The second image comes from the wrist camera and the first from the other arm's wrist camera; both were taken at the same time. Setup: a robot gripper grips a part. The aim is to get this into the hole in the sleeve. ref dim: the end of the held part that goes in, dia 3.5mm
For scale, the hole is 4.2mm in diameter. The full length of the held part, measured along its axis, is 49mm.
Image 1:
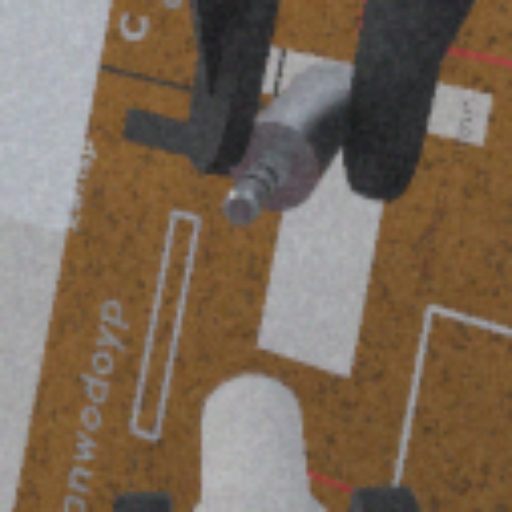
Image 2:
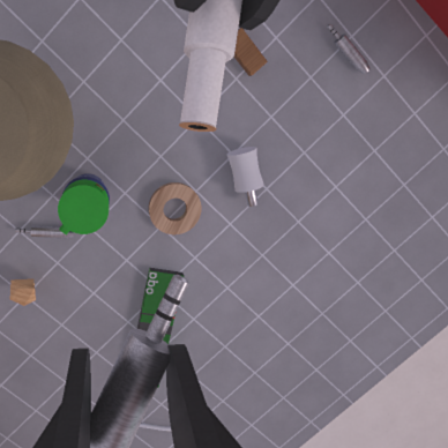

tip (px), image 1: [239, 209]
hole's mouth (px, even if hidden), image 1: [251, 416]
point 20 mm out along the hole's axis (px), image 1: [244, 290]
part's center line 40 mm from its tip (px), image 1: [322, 104]
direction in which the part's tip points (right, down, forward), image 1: [-0.24, 0.16, -0.96]
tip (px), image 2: [182, 277]
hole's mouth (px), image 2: [197, 127]
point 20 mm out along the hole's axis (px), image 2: [183, 222]
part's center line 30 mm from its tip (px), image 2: [117, 413]
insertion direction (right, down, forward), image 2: [0.15, -0.99, 0.02]
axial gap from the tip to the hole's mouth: 31 mm
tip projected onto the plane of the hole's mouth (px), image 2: [204, 125]
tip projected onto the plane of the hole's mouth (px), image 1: [248, 382]
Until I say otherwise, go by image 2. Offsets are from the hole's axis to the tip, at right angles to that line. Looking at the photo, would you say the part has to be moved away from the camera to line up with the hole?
Yes
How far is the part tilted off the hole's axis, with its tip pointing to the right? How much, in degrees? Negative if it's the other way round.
+17
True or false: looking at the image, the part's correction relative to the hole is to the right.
False
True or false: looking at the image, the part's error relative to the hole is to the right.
True
